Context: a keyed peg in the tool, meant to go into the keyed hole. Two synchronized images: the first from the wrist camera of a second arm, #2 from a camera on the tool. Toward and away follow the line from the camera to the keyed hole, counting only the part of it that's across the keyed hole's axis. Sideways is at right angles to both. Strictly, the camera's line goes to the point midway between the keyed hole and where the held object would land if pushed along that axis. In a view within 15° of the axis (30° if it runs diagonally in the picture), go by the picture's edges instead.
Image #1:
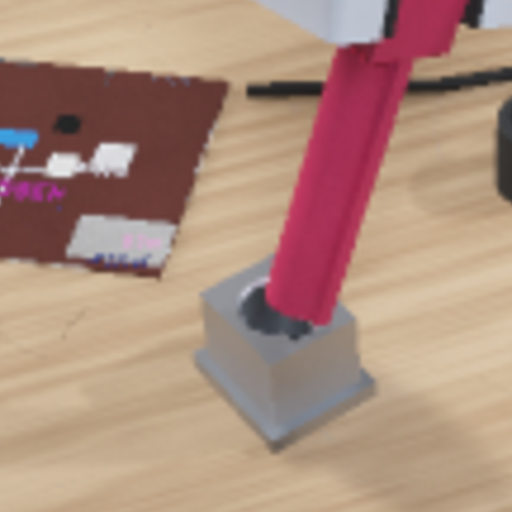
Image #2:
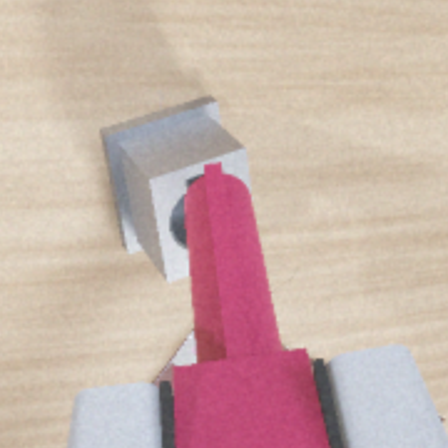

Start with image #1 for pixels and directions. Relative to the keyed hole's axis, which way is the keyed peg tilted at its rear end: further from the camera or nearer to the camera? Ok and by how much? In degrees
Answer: 10° further
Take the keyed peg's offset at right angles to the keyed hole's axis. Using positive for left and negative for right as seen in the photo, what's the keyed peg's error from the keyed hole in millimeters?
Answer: -3 mm
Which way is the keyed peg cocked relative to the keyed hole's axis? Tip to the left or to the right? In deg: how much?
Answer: 18° left
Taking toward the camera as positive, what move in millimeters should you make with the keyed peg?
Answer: -5 mm
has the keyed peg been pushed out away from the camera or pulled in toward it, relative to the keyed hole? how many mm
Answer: pulled in toward the camera, 5 mm
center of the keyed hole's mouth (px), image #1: [277, 305]
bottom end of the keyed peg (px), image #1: [296, 300]
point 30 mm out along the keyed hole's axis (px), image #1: [264, 162]
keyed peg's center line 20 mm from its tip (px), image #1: [329, 192]
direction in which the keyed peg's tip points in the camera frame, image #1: [-0.27, 0.77, 0.58]
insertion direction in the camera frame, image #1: [0.02, 0.67, 0.74]
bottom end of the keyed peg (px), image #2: [217, 201]
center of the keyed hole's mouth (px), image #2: [206, 216]
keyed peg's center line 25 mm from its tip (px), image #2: [230, 294]
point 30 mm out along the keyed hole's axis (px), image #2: [294, 313]
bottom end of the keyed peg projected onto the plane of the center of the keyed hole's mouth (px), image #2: [202, 185]
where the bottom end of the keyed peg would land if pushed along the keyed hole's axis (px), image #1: [299, 326]
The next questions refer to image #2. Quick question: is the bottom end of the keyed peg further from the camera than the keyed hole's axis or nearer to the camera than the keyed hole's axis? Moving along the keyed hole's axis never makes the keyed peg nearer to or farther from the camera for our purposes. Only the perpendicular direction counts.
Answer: nearer
